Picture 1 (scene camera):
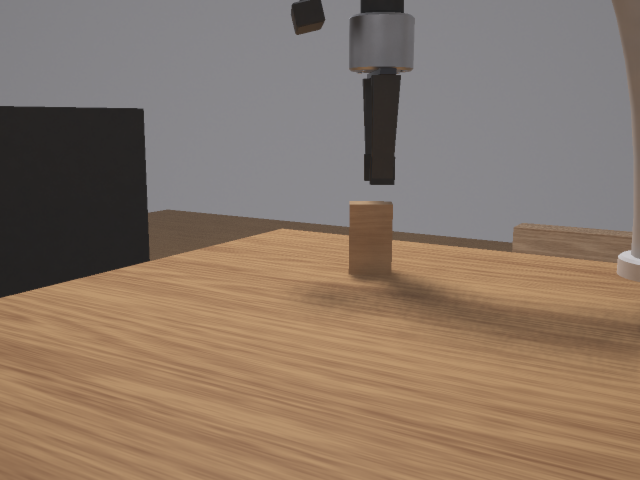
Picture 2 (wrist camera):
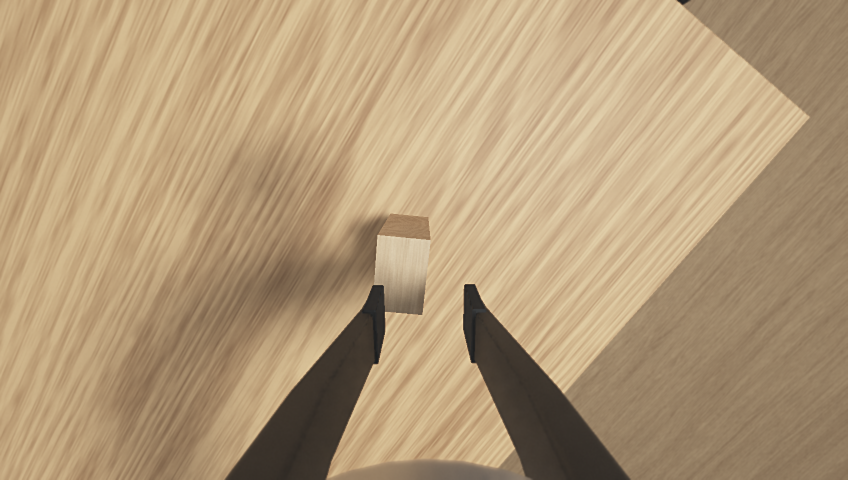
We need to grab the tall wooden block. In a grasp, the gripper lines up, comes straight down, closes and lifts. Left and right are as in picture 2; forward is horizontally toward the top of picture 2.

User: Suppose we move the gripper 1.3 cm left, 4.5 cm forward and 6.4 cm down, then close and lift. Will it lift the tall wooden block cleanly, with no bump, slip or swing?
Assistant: No
